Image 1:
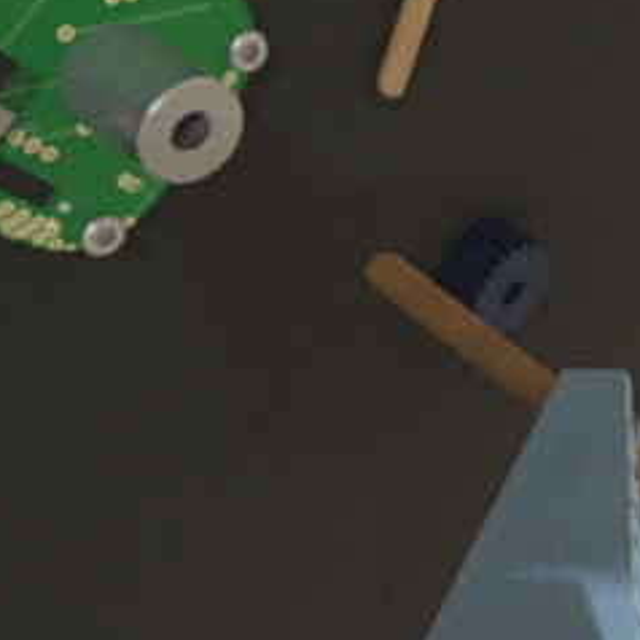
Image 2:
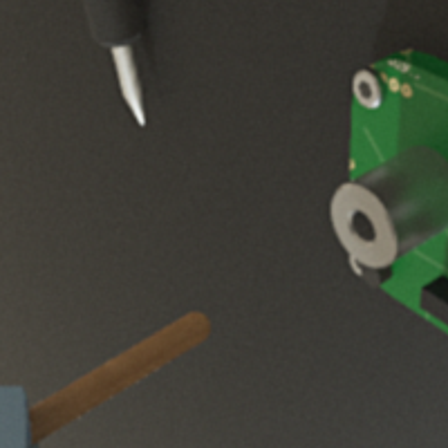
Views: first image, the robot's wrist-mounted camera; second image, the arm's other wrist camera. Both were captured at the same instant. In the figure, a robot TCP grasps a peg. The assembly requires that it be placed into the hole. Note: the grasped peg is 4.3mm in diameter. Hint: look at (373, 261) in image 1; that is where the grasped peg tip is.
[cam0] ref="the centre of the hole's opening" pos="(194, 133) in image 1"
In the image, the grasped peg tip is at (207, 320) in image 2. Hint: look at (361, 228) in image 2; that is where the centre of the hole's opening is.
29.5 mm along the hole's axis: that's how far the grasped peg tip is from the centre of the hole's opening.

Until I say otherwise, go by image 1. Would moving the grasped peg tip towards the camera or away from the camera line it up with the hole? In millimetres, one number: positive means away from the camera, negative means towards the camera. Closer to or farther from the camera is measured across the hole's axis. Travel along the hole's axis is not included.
-0.1

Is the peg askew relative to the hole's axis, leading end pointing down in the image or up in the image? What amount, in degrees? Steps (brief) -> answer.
Leading end at (373, 261)
30 mm back along its center line: (573, 416)
If it were straight, that would be at (576, 406)
The difference has a component of 10.5 px down in the image
At about 9.37 px/mm, that's 10.5 / 9.37 = 1.1 mm
Its back end leans asin(1.1 / 30) = 2° that way, so its leading end points up in the image
So: up, 2°

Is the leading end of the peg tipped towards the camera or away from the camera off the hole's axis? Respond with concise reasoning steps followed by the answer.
If it were straight, the peg would be seen about 57° from end-on
It's seen about 59° from end-on
Its back end leans 59 - 57 = 2° away from the camera, so its leading end points towards the camera
So: towards
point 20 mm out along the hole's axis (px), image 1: (313, 218)
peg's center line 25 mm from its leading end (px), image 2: (61, 408)
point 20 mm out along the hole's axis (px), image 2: (259, 289)
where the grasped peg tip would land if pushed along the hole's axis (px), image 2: (361, 227)
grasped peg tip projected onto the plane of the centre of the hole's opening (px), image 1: (194, 134)
